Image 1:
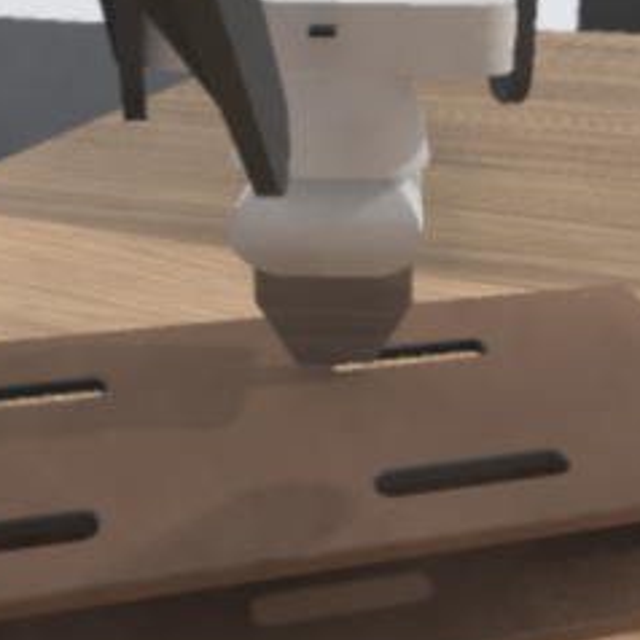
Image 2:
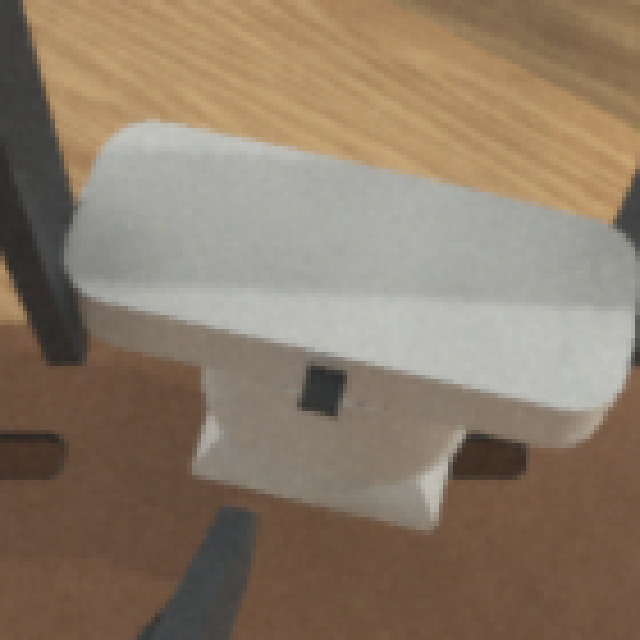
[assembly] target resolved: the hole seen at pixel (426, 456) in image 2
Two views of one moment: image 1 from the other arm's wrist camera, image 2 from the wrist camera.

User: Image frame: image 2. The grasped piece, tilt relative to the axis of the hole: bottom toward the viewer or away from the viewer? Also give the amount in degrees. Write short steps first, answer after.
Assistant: If it were straight, the grasped piece would be seen about 20° from end-on
It's seen about 19° from end-on
Its upper end leans 20 - 19 = 1° toward the viewer, so its bottom points away from the viewer
So: 1° away
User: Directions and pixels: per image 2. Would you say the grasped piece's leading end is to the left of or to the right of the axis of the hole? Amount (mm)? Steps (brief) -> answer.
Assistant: Bottom at [330, 471], hole at [426, 456]
Gap along the axis ≈ 1.3 mm
Pushed straight in, it lands at [330, 474]
Its miss has a component of 90.5 px to the left
Scale that way ≈ 7.52 px/mm
Offset = 90.5 / 7.52 = 12.0 mm
So: 12.0 mm left
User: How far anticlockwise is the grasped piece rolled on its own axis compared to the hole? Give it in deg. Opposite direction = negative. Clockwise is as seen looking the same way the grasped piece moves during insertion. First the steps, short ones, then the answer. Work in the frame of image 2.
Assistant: Across its bottom, its midline runs from [284, 460] to [377, 482]
Matched to the hole, that would run from [283, 471] to [378, 471]
So it's rolled about 14° clockwise
So: -14
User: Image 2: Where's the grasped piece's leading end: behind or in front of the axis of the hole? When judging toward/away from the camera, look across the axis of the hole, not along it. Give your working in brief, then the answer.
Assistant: Image 2: bottom at [330, 471], hole at [426, 456]
Image 1: bottom at [334, 361], hole at [408, 353]
Let g be the gap along the axis, d the offset away from image 2's camera, and s the offset to the right in image 2
s ≈ -12.0 mm
In image 2 it looks -5.5 mm out along the axis: 0.37 g + 0.92 d + 0.09 s = -5.5
In image 1 it looks -1.4 mm out along the axis: 0.89 g + 0.45 d + 0.01 s = -1.4
Solving: g = 1.2 mm, d = -5.3 mm
So: In front
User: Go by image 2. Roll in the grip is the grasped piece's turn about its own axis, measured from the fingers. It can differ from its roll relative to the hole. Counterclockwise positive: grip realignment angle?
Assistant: +14°
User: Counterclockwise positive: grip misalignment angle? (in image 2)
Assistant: -14°
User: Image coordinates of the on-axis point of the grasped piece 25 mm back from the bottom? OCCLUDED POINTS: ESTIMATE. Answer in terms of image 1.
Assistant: [332, 216]
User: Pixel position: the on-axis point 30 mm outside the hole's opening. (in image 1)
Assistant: [410, 182]
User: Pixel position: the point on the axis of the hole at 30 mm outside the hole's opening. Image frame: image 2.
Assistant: [454, 361]
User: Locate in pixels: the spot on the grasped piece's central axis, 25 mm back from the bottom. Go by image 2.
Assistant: [339, 399]
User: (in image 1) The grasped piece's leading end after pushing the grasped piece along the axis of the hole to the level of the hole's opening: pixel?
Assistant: [334, 368]
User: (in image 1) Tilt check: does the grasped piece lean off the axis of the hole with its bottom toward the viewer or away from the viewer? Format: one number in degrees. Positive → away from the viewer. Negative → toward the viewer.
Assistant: 1
